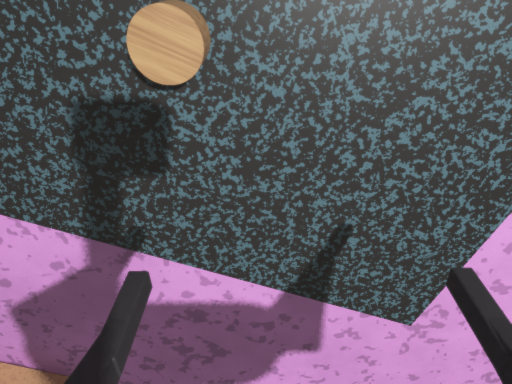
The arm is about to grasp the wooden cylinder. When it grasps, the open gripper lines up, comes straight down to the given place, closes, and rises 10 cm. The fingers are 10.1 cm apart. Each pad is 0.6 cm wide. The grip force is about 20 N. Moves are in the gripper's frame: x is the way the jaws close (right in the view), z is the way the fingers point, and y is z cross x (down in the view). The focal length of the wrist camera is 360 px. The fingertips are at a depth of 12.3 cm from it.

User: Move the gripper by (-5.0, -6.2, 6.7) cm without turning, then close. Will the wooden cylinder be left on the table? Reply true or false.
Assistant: false

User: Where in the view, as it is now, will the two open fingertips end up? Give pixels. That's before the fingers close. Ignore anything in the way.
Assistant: (50, 58) and (291, 51)

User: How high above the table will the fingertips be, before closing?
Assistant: 1.3 cm

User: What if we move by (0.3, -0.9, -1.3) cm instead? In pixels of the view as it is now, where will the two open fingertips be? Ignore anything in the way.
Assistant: (143, 287) and (483, 284)

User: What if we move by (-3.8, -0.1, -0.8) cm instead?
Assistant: (30, 294) and (339, 291)

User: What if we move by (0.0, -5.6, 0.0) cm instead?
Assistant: (113, 124) and (501, 116)

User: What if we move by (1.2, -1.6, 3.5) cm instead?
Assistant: (196, 186) and (449, 182)
